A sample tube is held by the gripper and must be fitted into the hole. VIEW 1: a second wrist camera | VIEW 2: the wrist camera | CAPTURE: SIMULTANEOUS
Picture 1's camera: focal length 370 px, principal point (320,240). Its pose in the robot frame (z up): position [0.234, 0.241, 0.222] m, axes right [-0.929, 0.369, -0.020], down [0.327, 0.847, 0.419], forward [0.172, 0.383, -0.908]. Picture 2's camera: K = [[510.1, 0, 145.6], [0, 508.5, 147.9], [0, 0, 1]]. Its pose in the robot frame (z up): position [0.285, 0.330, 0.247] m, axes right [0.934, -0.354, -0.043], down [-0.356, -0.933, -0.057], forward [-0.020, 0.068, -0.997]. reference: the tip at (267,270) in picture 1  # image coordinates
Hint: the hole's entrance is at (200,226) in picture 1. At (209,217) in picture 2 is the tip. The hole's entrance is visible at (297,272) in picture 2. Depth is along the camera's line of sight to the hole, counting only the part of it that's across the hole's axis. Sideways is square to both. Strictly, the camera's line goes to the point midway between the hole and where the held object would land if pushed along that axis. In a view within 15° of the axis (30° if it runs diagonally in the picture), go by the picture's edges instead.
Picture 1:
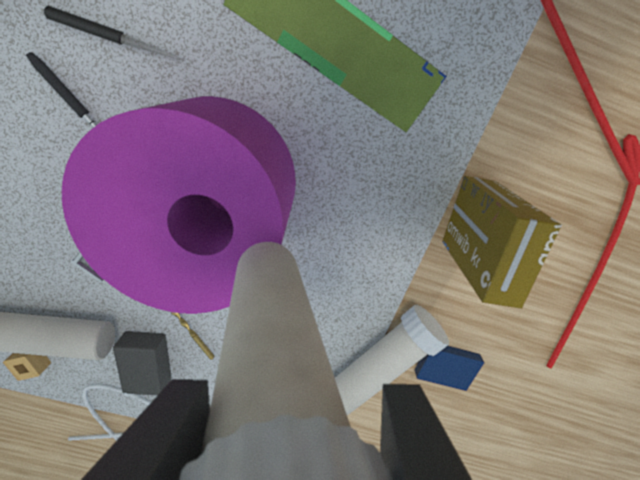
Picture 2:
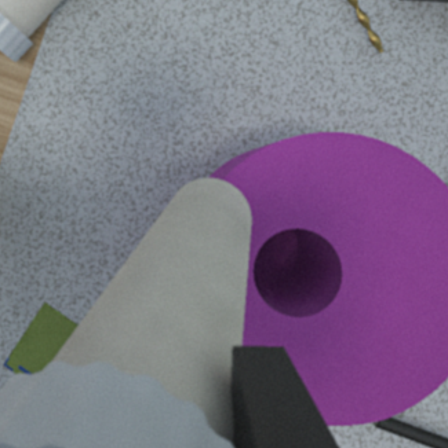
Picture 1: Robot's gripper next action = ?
Swing the sample tube's back end 3° left and 15° farther from the camera, pivoting on its tip. Shift the sample tube 37.9 mm left and 1.1 mm closer to the camera. Then slide it straight in.
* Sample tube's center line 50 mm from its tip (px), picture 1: (270,314)
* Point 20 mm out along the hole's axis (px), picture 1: (185,243)
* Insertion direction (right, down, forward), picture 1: [0.02, -0.42, 0.91]
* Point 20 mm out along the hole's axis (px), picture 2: (313,284)
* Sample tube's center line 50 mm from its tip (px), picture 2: (189,269)
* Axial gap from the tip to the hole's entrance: 7.5 mm
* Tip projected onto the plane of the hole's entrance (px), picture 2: (207,216)
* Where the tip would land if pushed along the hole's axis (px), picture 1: (269,263)
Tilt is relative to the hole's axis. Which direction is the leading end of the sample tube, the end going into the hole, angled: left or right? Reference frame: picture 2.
right
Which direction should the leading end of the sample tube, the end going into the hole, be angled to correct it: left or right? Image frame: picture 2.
left
